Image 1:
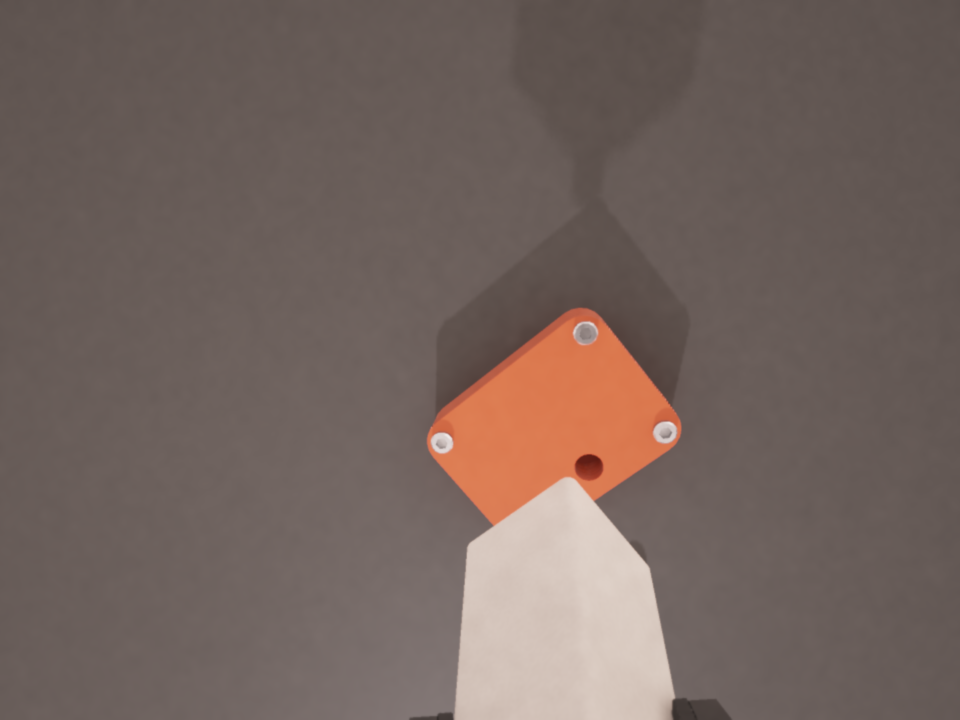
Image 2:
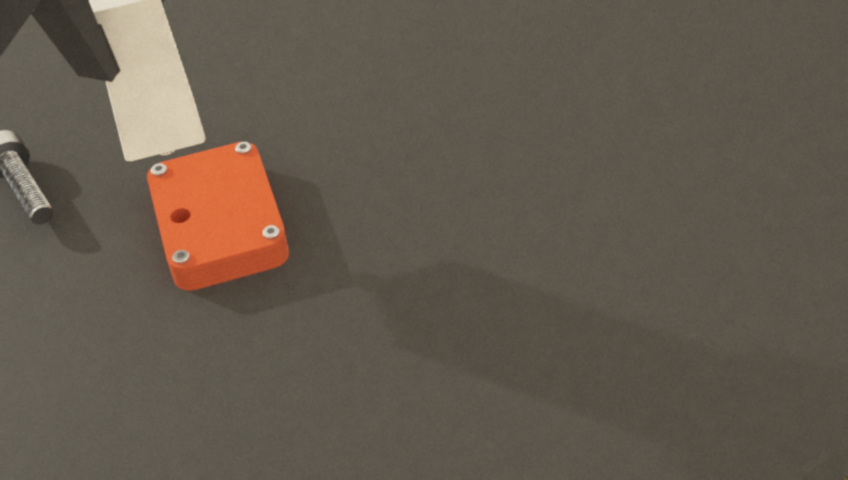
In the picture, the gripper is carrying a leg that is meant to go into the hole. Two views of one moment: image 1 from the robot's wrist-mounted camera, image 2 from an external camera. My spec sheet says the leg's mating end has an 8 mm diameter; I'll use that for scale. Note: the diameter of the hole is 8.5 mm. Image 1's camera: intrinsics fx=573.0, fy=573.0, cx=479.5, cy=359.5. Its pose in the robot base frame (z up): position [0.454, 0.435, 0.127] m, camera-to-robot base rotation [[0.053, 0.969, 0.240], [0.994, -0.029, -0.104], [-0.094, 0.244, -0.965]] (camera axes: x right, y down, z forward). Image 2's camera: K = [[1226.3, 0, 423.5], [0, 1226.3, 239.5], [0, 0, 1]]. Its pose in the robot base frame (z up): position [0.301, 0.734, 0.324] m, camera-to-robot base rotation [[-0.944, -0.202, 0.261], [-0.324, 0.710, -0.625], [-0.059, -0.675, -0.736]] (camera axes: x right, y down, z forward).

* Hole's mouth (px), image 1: (589, 467)
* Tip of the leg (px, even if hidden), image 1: (555, 532)
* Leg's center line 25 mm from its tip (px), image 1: (559, 596)
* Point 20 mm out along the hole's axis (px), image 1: (595, 500)
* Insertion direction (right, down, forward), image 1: [0.09, -0.24, 0.97]
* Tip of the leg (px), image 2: (166, 148)
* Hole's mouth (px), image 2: (180, 215)
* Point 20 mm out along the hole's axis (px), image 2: (170, 180)
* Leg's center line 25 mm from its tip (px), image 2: (152, 100)
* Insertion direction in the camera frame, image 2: [0.06, 0.67, 0.74]
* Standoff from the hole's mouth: 26 mm
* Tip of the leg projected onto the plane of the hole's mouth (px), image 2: (179, 195)
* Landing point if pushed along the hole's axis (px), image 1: (552, 485)
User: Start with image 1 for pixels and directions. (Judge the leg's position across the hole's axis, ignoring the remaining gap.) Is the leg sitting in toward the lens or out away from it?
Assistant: out
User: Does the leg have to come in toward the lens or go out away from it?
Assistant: in
